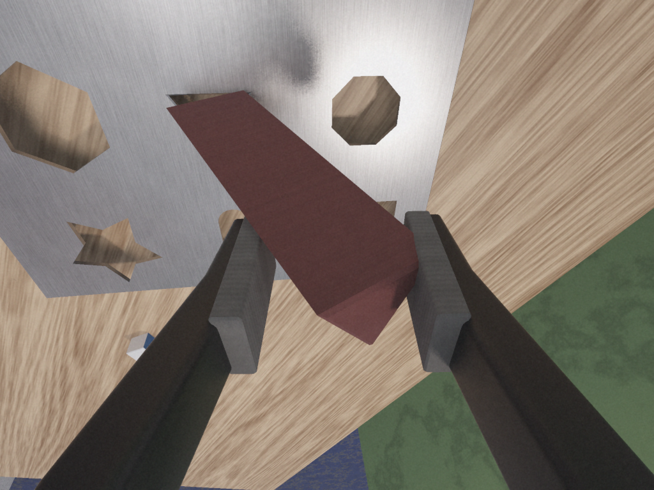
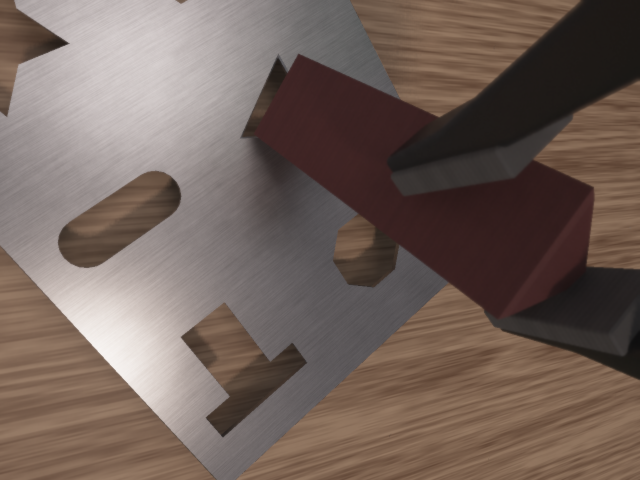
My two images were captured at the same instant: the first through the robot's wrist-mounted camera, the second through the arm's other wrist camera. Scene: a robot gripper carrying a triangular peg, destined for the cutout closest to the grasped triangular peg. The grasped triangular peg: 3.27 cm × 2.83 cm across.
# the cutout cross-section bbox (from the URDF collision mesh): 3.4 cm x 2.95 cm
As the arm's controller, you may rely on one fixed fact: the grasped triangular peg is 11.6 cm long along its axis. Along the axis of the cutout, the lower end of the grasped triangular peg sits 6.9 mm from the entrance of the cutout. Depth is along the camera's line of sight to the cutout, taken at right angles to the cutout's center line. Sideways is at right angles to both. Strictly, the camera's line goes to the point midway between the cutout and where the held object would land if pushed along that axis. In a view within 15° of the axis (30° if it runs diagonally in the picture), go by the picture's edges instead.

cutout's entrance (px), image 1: (213, 117)
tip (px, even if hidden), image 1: (211, 119)
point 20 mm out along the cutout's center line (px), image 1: (207, 135)
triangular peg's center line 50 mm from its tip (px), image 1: (260, 175)
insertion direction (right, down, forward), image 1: [-0.12, -0.64, 0.76]
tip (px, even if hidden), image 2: (292, 105)
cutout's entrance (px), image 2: (282, 109)
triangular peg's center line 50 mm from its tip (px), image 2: (374, 154)
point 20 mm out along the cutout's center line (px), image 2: (302, 102)
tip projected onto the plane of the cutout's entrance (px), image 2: (285, 107)
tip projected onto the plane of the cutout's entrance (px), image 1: (213, 114)
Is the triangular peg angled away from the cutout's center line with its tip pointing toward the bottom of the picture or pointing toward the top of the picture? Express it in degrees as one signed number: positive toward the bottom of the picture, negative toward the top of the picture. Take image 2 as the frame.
-26
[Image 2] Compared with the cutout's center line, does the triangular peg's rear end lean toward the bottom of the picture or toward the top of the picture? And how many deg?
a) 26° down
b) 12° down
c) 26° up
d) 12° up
a
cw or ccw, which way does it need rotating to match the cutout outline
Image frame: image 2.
cw
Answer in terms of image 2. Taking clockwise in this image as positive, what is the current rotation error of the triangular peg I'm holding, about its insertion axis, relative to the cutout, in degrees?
-2°
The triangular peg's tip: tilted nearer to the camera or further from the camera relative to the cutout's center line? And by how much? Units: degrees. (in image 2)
nearer, 1°
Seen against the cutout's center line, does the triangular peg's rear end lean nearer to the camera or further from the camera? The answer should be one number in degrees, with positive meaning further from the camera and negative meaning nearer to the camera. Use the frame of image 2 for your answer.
1
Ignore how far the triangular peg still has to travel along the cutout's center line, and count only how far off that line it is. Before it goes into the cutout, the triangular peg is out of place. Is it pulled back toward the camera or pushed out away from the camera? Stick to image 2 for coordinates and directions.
Pushed out
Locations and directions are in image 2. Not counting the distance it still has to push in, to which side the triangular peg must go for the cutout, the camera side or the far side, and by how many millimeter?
To the camera side, 2 mm.
